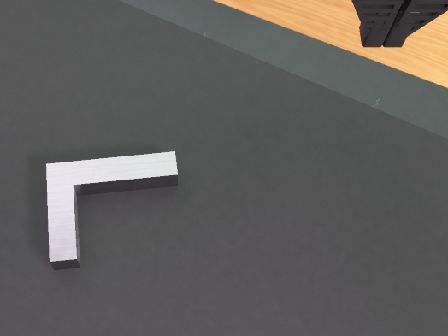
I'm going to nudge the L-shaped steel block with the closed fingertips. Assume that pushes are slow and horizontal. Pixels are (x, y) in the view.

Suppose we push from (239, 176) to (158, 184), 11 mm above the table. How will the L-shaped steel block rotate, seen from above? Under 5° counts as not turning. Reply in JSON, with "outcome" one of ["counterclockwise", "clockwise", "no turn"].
{"outcome": "no turn"}
